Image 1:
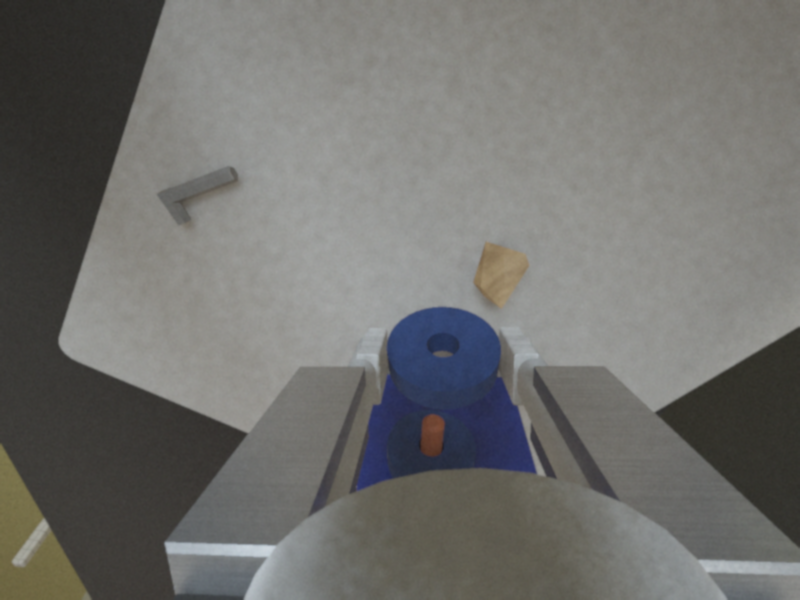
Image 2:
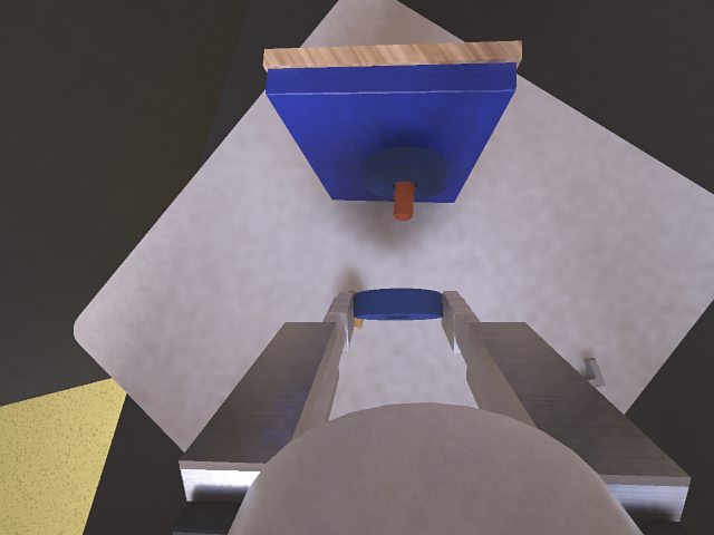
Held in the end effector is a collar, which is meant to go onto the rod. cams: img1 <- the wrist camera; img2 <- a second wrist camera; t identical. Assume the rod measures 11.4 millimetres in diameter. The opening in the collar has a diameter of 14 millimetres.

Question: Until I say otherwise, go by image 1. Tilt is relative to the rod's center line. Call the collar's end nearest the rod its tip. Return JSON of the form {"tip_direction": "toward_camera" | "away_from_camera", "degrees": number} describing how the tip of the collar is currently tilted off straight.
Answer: {"tip_direction": "away_from_camera", "degrees": 7}
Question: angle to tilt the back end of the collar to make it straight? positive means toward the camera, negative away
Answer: -7°
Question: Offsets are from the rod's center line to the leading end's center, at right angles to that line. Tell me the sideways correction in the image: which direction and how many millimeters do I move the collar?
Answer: Left, 1.5 mm
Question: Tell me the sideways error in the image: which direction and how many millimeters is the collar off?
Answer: Right, 1.5 mm
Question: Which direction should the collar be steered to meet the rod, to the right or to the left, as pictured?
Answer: It should be steered to the left.
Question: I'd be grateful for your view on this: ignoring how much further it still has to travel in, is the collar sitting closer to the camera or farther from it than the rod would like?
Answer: closer
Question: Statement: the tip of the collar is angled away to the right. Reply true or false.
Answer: true
